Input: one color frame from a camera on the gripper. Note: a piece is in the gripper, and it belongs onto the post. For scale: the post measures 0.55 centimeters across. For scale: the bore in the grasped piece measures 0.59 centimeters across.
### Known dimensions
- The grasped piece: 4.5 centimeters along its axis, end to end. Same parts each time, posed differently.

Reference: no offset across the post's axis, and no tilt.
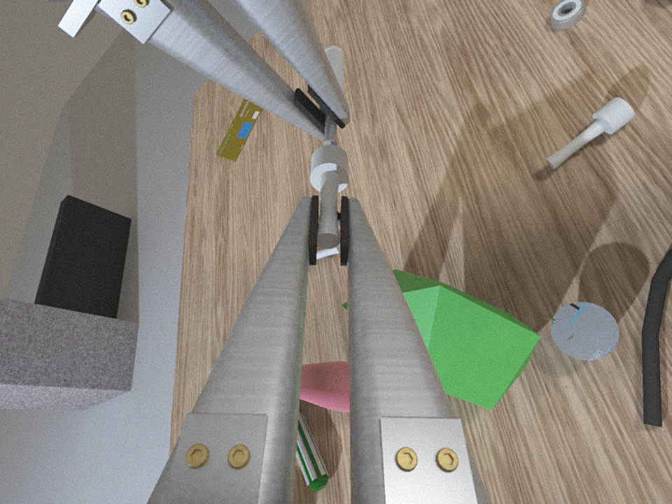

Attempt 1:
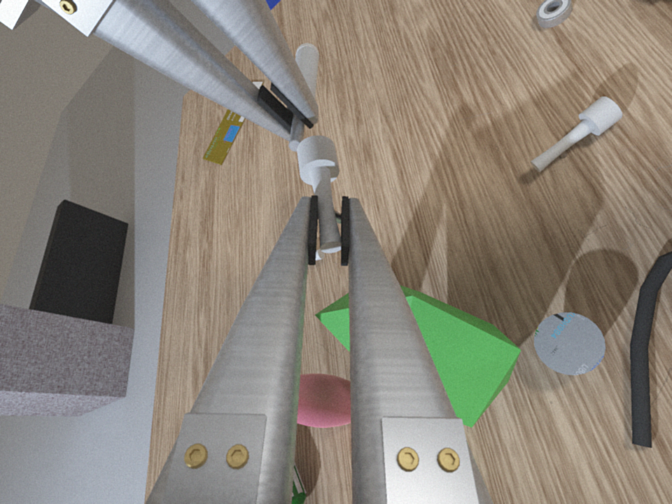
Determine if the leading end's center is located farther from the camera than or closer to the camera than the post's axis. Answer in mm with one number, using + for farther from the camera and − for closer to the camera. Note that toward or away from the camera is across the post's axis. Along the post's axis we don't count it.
-1.4
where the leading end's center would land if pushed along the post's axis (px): (316, 145)
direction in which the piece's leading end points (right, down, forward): [-0.14, -0.87, 0.47]

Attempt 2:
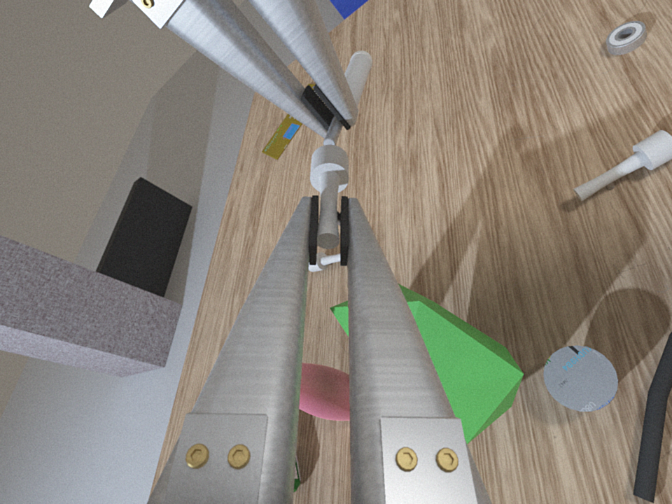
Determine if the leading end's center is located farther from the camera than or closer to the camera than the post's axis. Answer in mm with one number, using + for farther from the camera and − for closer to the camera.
0.0
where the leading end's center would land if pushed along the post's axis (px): (334, 146)
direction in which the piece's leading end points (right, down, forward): [0.01, -0.76, 0.65]

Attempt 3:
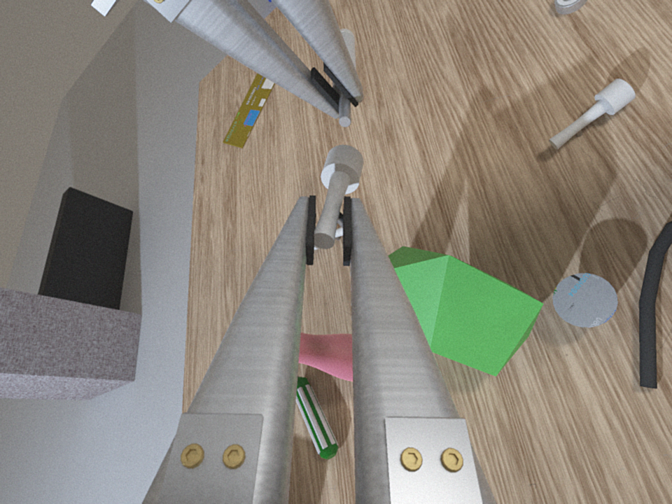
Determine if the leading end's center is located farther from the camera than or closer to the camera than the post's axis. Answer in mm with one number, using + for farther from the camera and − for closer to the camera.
1.2
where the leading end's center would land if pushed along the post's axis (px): (344, 124)
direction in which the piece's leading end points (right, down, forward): [0.18, -0.75, 0.63]

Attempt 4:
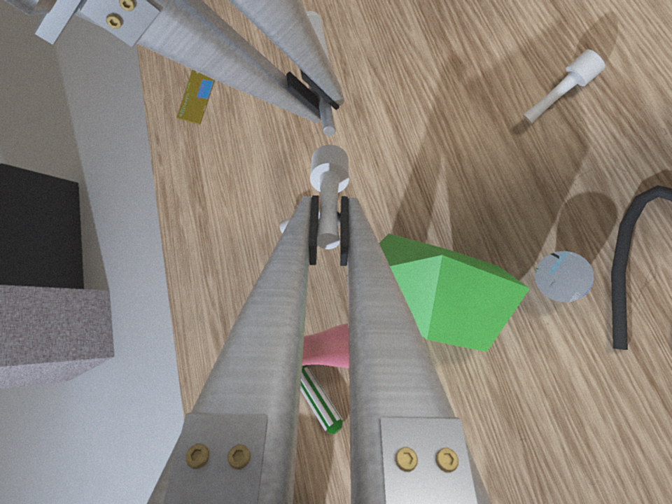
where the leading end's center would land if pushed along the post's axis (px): (325, 132)
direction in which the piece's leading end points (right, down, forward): [0.01, -0.76, 0.65]

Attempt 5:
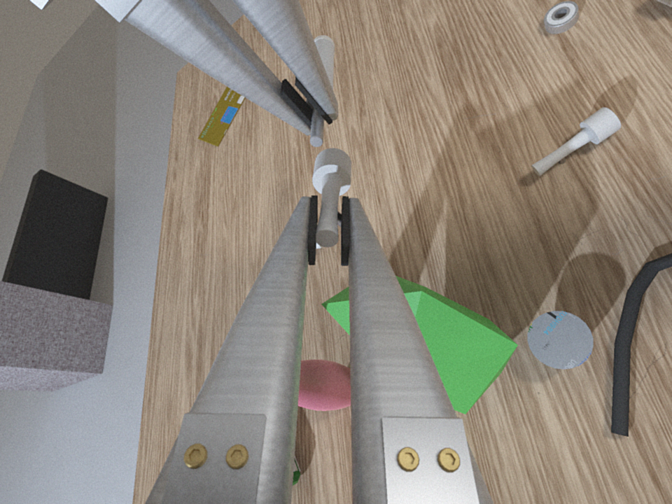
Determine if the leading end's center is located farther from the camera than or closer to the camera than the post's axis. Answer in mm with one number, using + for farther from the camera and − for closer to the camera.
5.7
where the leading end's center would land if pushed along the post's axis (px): (333, 154)
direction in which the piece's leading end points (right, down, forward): [0.04, -0.71, 0.70]

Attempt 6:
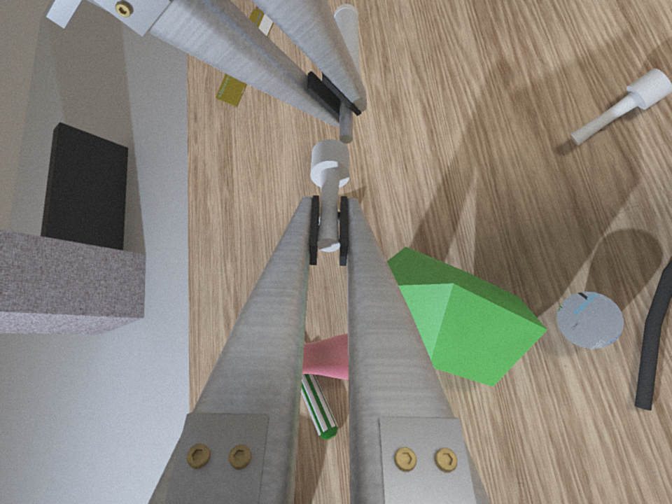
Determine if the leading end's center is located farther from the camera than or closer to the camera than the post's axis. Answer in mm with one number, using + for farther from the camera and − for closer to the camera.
2.5
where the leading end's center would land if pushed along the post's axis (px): (331, 143)
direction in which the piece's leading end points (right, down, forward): [0.01, -0.83, 0.56]
